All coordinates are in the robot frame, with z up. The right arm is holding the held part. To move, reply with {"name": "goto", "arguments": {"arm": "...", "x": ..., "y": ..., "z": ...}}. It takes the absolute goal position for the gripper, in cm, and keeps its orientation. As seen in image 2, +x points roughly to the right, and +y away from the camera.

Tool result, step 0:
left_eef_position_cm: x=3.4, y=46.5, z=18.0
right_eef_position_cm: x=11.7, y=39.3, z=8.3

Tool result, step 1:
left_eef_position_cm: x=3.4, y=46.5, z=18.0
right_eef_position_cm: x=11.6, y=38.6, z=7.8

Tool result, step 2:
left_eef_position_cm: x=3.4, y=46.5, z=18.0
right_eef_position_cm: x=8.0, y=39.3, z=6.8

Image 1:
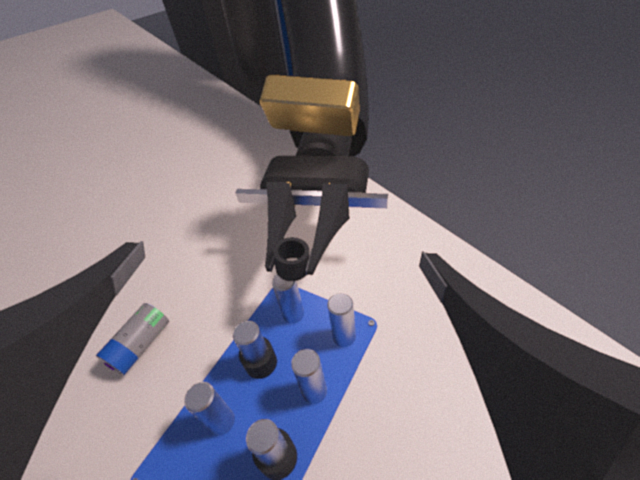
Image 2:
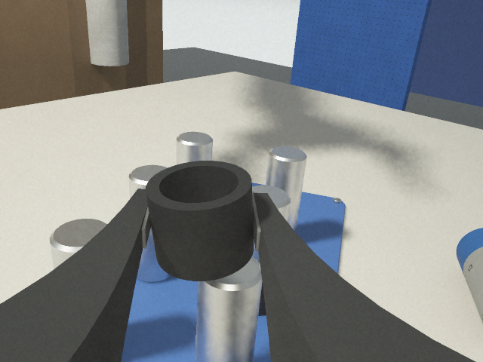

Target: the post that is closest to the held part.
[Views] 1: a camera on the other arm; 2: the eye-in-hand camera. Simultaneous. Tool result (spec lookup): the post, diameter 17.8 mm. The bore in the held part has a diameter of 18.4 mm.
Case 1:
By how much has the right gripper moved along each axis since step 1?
x=-3.6, y=0.7, z=-1.0

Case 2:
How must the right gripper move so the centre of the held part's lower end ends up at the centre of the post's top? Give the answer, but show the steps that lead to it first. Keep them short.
Now at x=8.0, y=39.3, z=6.8
Move by x=0.7, y=0.6, z=-0.9
x: 8.0 + 0.7 = 8.7
y: 39.3 + 0.6 = 39.9
z: 6.8 - 0.9 = 5.9
Final answer: {"name": "goto", "arguments": {"arm": "right", "x": 8.7, "y": 39.9, "z": 5.9}}

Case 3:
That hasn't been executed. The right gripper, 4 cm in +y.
{"name": "goto", "arguments": {"arm": "right", "x": 8.0, "y": 43.3, "z": 6.8}}
